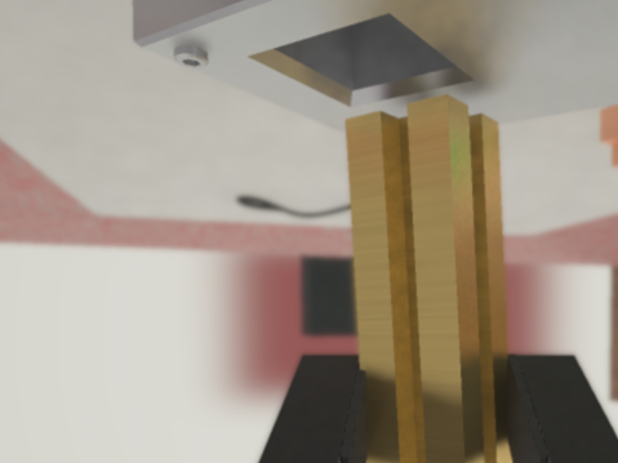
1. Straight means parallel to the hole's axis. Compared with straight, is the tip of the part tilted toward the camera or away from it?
The tip is tilted 2° toward the camera.
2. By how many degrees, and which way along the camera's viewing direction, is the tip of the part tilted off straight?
2° toward the camera
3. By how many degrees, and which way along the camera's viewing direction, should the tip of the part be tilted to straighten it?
2° away from the camera
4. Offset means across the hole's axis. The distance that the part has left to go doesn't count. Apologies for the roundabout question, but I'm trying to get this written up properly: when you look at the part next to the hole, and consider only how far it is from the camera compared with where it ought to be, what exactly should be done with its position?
Move it closer to the camera
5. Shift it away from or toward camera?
Toward
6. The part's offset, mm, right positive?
9.6 mm
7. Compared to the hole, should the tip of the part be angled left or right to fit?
Right.
